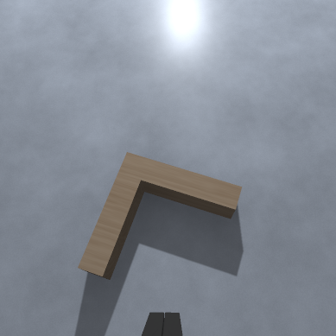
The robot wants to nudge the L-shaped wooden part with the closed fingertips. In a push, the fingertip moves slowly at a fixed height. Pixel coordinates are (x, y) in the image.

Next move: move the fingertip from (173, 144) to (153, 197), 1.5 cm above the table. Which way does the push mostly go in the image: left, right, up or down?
down

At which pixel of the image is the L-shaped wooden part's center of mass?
(151, 203)

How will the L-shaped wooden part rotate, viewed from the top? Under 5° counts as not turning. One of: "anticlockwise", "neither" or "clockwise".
neither
